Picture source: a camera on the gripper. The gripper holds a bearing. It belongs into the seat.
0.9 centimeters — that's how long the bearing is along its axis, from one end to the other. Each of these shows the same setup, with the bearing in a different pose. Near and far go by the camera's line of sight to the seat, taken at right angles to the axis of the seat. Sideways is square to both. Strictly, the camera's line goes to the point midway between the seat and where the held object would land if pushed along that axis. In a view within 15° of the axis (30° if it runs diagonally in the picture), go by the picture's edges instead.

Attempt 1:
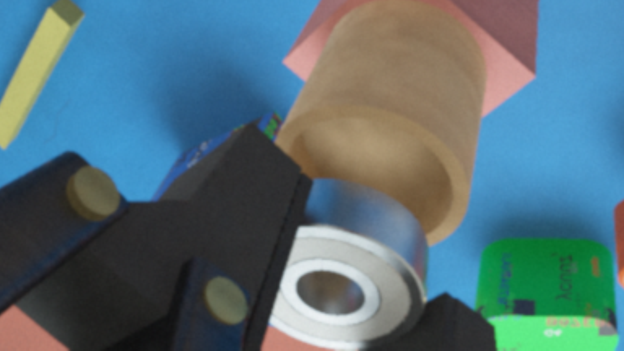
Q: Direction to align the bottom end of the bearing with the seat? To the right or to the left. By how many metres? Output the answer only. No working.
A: 0.0008 m right
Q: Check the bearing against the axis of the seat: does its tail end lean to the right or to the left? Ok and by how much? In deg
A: 3° right
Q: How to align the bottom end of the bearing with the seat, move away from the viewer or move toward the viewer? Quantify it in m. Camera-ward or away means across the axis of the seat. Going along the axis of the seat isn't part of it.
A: 0.0041 m toward
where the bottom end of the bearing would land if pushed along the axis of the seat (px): (355, 201)

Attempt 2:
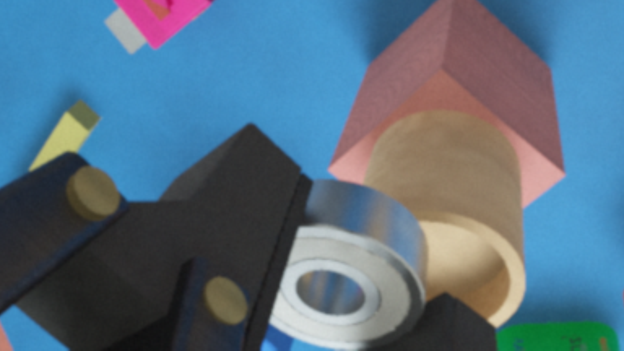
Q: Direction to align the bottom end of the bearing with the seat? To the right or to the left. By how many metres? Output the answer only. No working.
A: 0.0142 m right
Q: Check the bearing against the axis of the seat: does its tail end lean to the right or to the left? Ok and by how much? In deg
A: 2° right
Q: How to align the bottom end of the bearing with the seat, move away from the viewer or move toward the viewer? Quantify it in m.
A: 0.0123 m away
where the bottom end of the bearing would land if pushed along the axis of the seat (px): (353, 206)

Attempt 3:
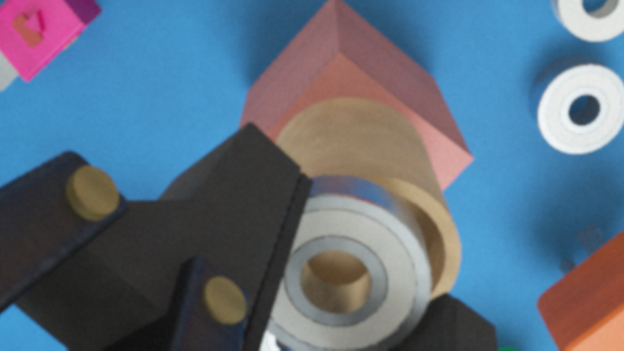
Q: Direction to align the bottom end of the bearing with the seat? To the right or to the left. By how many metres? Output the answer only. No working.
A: 0.0033 m right
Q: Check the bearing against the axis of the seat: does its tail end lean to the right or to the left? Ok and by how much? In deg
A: 4° left
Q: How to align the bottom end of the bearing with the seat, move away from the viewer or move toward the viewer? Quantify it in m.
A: 0.0039 m away
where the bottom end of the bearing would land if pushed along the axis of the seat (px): (337, 241)

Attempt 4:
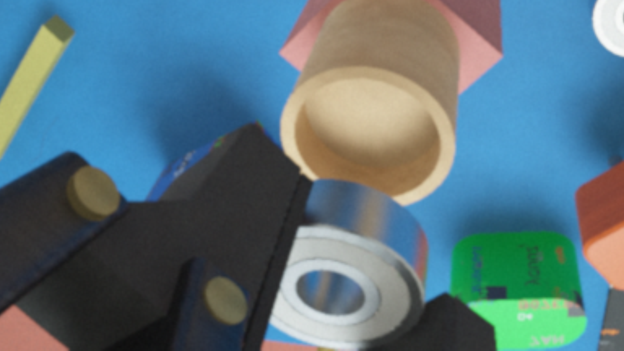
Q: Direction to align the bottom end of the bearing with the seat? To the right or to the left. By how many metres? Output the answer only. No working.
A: 0.0000 m
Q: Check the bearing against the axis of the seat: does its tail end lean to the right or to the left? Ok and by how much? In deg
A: 0°
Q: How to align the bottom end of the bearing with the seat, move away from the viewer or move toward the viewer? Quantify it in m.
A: 0.0000 m
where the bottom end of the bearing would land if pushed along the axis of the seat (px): (366, 142)

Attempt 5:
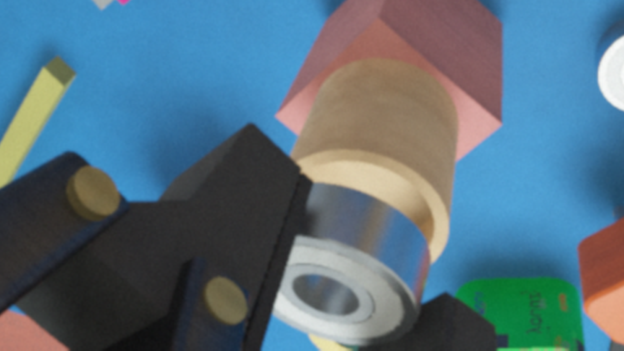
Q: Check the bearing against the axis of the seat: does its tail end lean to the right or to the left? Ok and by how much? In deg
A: 4° left
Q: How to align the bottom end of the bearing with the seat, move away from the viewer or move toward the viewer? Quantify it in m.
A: 0.0108 m away
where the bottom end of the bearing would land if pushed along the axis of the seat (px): (364, 171)

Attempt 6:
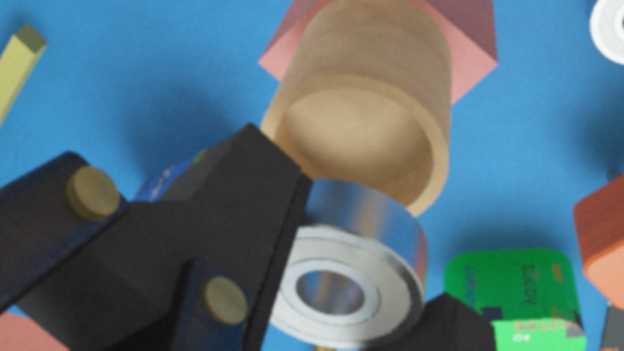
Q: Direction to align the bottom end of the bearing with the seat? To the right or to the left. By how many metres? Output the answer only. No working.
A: 0.0013 m left
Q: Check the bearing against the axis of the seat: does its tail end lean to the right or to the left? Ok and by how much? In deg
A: 1° left
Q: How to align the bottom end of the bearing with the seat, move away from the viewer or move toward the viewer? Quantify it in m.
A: 0.0042 m toward
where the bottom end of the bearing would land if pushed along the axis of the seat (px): (355, 180)

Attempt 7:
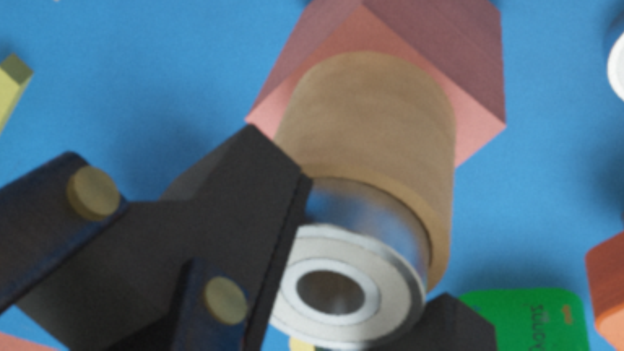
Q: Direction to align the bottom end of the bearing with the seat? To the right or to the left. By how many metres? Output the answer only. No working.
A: 0.0003 m right
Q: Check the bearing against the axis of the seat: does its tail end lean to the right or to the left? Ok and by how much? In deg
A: 0°
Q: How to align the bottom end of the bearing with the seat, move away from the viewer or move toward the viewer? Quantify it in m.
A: 0.0000 m
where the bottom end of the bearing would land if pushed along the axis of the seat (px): (341, 244)

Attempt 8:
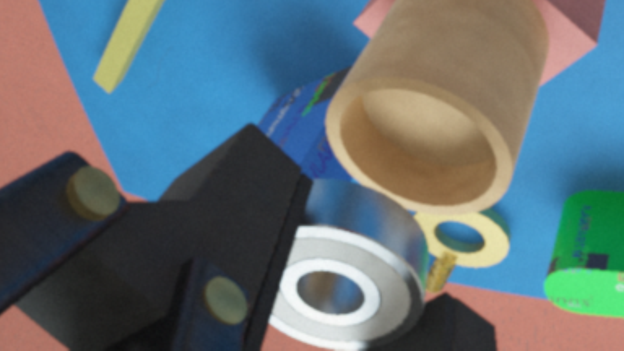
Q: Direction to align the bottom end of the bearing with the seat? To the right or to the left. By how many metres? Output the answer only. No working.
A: 0.0039 m right
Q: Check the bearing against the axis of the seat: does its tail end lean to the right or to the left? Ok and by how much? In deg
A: 9° right
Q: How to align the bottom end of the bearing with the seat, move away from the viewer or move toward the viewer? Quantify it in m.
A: 0.0045 m toward
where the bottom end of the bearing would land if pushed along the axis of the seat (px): (385, 157)
